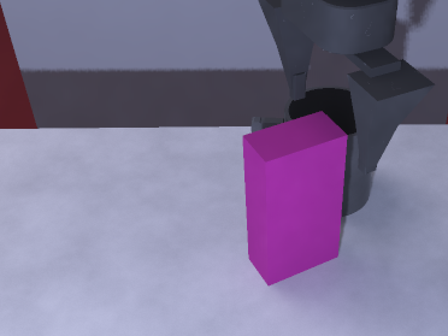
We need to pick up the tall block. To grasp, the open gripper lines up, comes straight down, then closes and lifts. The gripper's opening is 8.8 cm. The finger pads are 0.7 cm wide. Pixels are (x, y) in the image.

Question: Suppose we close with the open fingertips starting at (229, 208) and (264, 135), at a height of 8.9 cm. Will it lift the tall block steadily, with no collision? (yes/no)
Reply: no
